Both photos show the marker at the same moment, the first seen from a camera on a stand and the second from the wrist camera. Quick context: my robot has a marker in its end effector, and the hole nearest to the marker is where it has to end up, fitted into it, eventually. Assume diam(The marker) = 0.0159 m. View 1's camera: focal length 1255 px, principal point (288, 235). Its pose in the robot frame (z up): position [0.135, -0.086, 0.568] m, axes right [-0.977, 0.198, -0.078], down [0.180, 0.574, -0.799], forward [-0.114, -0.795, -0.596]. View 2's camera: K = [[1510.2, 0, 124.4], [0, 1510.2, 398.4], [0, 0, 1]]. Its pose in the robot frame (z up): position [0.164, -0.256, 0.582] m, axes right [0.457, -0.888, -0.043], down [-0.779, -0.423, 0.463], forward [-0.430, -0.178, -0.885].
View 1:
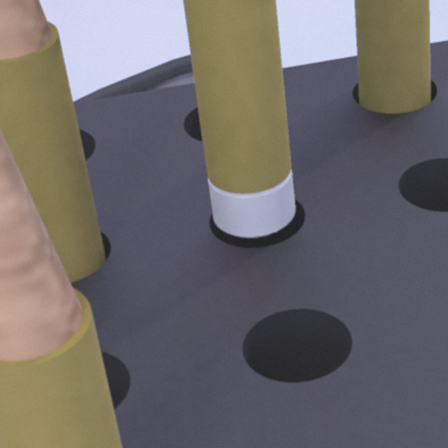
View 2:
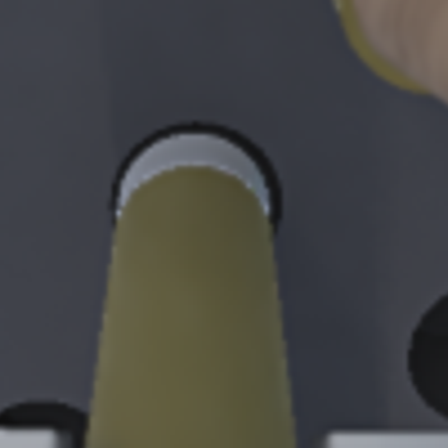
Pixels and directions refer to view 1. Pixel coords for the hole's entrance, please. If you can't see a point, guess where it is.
(257, 218)
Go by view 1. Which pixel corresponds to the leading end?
(254, 216)
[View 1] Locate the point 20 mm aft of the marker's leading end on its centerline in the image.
(244, 128)
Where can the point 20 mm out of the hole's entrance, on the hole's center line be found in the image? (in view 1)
(247, 131)
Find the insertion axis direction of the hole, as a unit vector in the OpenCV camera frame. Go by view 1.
[0.08, 0.80, 0.60]
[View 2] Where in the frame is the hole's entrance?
(196, 205)
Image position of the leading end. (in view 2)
(193, 202)
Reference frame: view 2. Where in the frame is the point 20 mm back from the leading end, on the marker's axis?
(192, 274)
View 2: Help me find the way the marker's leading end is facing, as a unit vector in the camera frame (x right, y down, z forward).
[0.04, -0.46, 0.89]
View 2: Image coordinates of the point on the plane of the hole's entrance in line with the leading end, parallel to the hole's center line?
(193, 198)
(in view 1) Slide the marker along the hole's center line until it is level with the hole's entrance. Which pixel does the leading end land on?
(255, 221)
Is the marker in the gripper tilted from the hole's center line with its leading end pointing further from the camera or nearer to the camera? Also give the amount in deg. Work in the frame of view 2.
0.0°
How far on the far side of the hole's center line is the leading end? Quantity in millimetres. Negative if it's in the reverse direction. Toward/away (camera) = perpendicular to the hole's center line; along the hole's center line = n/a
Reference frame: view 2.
-1
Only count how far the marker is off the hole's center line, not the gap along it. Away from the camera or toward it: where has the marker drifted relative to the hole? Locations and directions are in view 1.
Toward it
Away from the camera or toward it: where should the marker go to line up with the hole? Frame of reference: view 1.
Away from it
